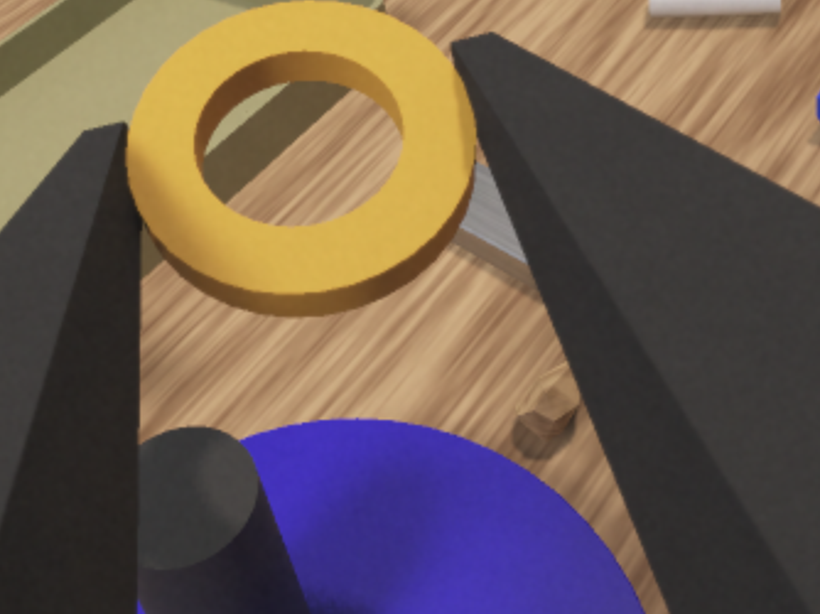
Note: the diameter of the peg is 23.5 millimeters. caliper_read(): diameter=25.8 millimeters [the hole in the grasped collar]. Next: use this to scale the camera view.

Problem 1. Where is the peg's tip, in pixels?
[178, 493]
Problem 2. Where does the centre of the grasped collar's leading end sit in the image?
[302, 162]
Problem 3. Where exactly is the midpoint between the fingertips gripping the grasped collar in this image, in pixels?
[291, 105]
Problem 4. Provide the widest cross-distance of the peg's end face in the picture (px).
166 px
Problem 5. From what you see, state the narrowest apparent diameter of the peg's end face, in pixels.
132 px
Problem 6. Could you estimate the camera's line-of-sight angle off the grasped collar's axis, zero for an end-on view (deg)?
33 degrees
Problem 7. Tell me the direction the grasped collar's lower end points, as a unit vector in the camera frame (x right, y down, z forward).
[0.16, 0.61, 0.78]
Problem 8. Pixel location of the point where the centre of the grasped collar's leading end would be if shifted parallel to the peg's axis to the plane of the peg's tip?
[368, 400]
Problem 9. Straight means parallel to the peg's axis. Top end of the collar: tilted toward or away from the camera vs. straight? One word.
toward
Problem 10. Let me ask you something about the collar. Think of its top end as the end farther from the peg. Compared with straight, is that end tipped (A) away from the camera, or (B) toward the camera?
B
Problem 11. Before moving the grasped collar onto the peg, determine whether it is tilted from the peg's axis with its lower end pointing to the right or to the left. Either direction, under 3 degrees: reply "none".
none
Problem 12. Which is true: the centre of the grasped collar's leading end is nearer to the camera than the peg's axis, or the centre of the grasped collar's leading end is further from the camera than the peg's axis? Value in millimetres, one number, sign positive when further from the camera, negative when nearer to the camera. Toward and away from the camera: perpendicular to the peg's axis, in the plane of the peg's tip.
3.7
